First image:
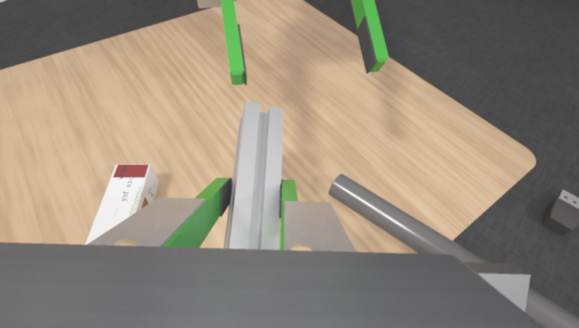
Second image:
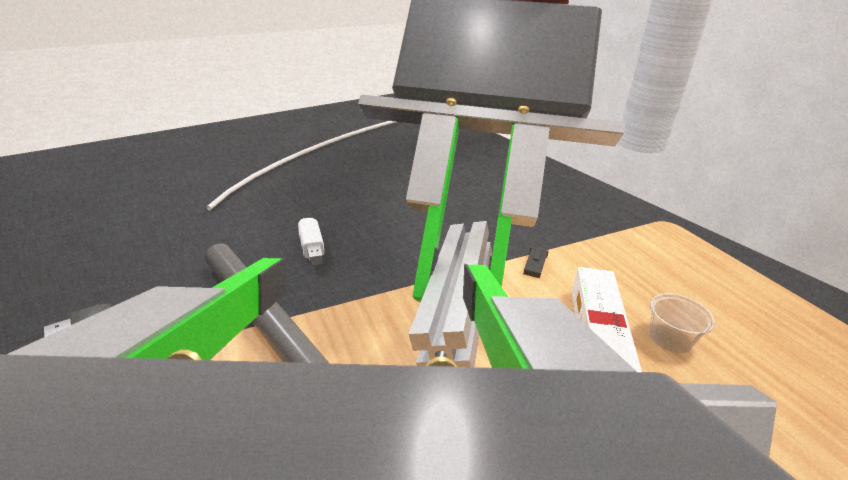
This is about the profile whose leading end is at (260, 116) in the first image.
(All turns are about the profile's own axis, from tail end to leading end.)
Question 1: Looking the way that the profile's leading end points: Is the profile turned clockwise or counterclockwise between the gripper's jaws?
Clockwise
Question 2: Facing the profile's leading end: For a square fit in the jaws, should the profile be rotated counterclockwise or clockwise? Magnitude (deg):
Clockwise, 16 degrees
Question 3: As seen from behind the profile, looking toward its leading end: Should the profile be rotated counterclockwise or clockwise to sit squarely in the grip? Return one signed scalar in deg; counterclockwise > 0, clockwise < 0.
16
